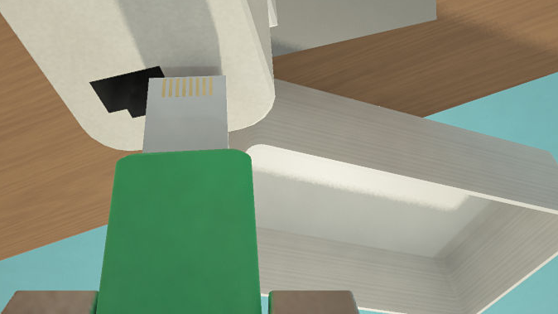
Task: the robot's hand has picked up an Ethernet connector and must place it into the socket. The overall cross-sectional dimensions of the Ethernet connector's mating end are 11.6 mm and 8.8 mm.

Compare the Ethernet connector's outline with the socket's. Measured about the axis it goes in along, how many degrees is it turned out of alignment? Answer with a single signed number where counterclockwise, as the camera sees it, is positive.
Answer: -16 degrees
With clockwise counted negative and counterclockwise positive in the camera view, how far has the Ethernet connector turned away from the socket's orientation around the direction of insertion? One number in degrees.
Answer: -16°
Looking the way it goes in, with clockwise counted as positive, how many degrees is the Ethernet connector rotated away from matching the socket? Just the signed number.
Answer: +16
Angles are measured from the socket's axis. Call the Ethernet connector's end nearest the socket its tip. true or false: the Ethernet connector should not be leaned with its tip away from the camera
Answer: false
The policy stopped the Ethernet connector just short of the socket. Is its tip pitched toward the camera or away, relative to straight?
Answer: Its tip is pitched toward the camera.
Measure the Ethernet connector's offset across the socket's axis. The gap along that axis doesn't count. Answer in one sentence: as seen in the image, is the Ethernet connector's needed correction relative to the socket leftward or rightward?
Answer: Its needed correction is leftward.
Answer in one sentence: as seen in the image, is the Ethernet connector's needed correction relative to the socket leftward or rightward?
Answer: Its needed correction is leftward.
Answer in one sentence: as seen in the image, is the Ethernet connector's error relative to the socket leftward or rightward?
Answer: Its error is rightward.
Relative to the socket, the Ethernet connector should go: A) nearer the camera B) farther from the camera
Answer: B
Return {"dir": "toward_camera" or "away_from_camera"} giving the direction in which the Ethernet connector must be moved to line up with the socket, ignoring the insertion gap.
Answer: {"dir": "away_from_camera"}
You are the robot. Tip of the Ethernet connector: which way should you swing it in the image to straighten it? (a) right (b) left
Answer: a
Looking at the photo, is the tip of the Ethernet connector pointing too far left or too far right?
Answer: It's pointing too far left.
